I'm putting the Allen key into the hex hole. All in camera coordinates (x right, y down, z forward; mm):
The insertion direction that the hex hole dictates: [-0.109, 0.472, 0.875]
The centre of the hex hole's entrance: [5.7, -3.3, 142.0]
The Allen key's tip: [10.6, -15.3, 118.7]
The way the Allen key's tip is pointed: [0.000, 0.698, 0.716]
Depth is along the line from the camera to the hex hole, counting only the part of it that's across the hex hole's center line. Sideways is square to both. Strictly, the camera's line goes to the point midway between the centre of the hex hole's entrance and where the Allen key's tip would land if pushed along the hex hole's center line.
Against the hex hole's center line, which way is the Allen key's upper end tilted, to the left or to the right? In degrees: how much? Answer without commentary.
10° left
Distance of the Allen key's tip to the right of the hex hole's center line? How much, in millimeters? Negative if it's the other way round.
2.1
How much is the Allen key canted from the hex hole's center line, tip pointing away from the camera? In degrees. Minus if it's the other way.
-14
